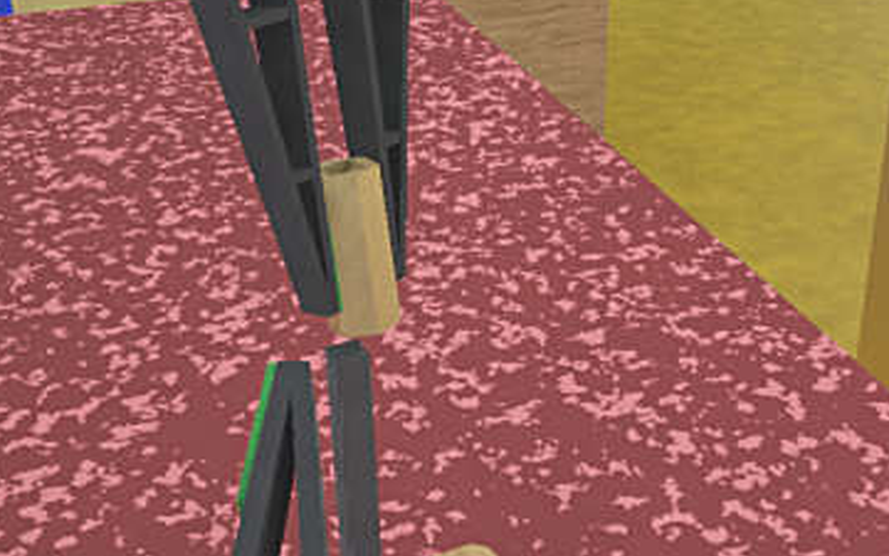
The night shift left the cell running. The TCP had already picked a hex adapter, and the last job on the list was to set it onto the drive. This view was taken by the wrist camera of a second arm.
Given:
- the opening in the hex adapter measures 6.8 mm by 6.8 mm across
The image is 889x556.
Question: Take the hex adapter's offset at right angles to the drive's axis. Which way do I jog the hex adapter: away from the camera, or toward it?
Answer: toward
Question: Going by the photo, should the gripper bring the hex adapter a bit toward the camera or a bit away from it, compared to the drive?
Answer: A bit toward the camera, 2.1 mm.
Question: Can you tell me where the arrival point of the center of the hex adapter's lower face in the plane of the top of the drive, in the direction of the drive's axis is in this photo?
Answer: [366, 343]
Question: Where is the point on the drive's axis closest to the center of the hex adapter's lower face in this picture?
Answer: [346, 332]
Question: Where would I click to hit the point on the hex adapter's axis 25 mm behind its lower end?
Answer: [344, 190]
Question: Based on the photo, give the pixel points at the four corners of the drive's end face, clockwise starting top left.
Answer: [323, 347], [357, 338], [370, 355], [336, 364]
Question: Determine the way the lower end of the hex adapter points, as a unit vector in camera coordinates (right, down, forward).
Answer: [0.11, 0.95, 0.30]
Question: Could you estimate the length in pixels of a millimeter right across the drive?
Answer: 5.7
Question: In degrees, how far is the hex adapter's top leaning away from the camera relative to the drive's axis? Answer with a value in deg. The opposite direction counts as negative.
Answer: 9
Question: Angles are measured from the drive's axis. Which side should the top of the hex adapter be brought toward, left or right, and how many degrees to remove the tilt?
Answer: Right, 5°
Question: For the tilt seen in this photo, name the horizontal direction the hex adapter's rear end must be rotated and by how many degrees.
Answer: Right, 5°
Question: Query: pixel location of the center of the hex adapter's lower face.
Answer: [365, 324]
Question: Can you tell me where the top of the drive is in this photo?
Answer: [347, 351]
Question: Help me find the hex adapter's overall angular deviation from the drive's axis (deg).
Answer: 10 degrees
